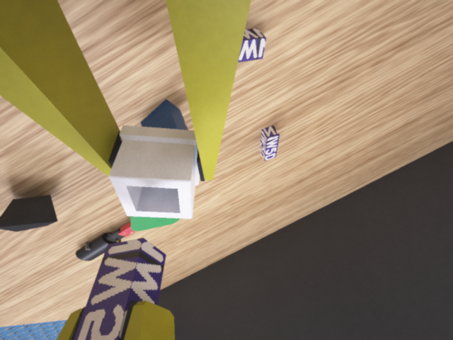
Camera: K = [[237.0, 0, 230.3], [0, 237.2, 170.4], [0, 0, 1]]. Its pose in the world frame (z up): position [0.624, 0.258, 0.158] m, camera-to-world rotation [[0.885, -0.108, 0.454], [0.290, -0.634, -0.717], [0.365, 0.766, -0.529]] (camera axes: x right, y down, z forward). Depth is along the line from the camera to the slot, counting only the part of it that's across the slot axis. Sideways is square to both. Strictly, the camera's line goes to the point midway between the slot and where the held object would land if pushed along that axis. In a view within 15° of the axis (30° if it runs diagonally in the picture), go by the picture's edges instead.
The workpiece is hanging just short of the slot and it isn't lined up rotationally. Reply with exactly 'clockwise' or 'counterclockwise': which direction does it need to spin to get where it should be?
clockwise
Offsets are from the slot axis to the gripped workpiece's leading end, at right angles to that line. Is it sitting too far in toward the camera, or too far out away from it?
Too far out away from it
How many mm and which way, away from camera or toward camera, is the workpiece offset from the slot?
5.6 mm away from the camera.
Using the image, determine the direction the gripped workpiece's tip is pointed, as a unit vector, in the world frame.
[0.37, -0.02, -0.93]
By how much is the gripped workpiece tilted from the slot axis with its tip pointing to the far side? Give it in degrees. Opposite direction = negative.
3
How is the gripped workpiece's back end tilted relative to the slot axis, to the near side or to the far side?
near side
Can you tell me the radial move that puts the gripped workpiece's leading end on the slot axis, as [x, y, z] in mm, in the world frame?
[2.3, 5.5, 1.1]
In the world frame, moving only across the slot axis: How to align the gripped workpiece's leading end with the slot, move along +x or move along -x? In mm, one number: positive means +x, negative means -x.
2.3
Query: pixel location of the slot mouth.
x=155, y=200
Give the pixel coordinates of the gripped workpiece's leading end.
x=138, y=249
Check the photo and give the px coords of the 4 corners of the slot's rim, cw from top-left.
x=125, y=185, x=177, y=188, x=180, y=213, x=135, y=211
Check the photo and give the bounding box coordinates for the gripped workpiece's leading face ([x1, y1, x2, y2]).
[107, 237, 166, 259]
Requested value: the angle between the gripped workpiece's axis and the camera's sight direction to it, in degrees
67
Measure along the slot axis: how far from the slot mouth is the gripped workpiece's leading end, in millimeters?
17.7 mm
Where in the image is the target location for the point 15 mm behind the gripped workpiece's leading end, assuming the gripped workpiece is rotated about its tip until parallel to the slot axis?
x=127, y=295
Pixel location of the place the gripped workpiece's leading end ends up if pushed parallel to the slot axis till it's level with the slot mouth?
x=148, y=206
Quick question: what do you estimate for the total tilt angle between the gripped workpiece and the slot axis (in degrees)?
3
